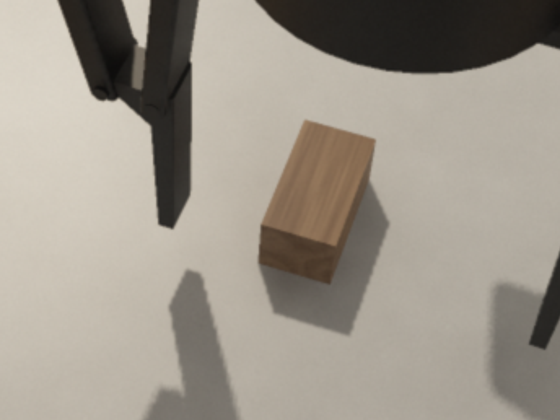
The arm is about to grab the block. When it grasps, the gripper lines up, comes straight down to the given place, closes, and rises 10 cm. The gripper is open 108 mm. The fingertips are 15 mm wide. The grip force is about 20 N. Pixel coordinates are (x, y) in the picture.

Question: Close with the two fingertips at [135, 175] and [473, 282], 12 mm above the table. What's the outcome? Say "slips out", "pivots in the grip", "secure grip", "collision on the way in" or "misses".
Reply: secure grip
